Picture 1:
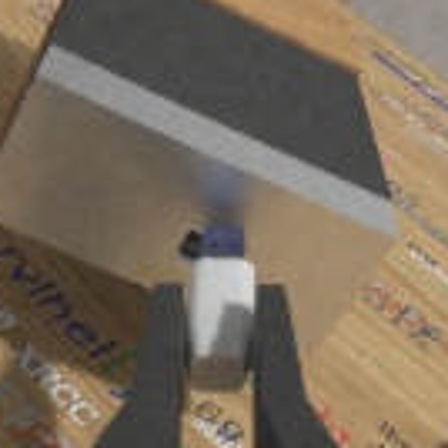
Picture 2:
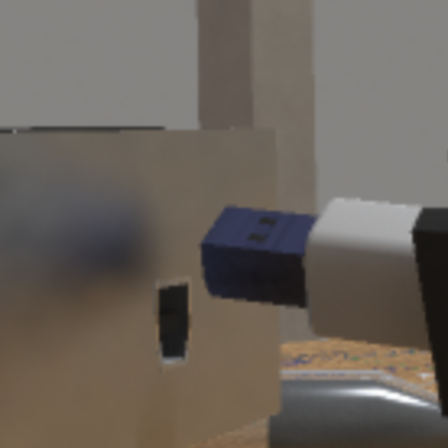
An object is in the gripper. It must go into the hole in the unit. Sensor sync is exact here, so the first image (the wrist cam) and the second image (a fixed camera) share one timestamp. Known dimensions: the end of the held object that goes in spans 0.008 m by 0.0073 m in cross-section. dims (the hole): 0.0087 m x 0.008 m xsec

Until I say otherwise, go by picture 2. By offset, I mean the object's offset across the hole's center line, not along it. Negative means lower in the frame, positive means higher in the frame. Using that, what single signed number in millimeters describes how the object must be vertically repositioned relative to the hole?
-8 mm
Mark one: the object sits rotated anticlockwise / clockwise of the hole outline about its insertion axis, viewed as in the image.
anticlockwise
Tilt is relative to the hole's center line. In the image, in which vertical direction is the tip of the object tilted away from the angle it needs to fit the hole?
Up
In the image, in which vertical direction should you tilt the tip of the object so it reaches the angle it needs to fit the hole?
Down
